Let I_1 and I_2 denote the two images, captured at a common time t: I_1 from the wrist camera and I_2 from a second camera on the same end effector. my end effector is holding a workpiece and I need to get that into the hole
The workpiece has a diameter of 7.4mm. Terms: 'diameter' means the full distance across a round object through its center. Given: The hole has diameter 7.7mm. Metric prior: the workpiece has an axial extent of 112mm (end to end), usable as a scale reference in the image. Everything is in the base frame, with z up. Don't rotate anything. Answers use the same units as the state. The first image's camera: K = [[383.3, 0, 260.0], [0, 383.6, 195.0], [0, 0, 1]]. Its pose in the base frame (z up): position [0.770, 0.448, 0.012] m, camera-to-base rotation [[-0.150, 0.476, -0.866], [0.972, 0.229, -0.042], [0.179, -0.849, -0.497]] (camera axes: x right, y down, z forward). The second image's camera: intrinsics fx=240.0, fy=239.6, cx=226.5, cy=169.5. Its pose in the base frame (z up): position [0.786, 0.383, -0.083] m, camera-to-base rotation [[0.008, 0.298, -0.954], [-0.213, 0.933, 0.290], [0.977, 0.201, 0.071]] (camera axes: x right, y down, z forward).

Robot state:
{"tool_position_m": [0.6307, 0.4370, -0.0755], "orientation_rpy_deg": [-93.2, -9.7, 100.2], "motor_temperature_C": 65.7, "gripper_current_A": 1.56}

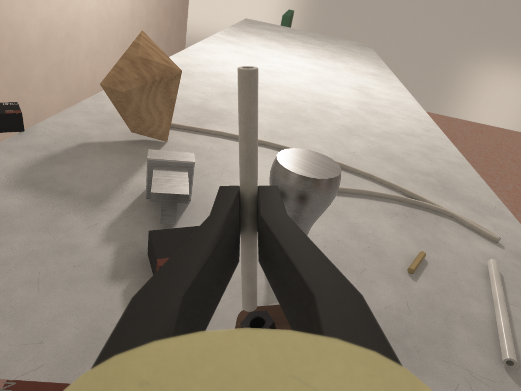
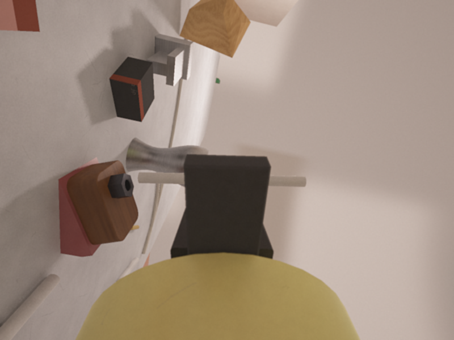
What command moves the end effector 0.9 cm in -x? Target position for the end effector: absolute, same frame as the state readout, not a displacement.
[0.6217, 0.4370, -0.0755]

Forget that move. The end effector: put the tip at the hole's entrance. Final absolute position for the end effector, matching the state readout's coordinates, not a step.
[0.6342, 0.4423, -0.0812]
